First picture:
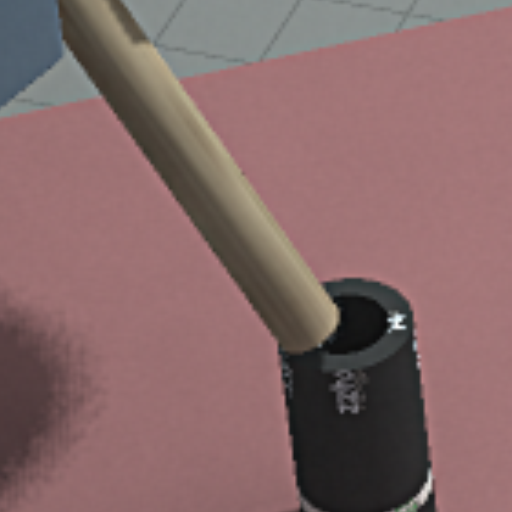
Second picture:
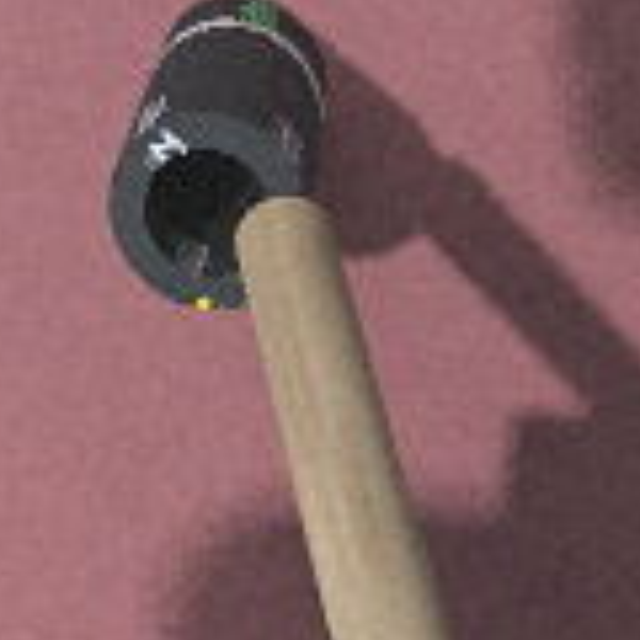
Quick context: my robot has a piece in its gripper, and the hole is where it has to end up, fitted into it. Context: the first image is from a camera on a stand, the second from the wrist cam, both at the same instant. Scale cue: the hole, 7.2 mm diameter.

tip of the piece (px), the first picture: (308, 327)
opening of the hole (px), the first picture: (344, 324)
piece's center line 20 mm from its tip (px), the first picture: (191, 160)
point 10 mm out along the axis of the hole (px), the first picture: (332, 231)
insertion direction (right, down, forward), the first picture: [0.03, 0.82, 0.58]
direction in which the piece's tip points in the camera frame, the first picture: [0.39, 0.72, 0.57]
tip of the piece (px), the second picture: (284, 238)
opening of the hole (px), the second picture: (208, 214)
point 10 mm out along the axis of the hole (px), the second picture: (189, 284)
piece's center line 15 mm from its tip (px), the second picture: (335, 430)
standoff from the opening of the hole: 3 mm
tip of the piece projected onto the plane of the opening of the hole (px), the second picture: (288, 216)
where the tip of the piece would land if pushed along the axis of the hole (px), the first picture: (312, 357)
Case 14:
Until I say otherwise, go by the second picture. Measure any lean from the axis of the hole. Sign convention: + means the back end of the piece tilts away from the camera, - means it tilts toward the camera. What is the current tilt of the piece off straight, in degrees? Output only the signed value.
+14
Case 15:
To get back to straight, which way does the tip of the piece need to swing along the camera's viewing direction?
Away from the camera
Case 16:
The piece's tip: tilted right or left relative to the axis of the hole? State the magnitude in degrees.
17° left
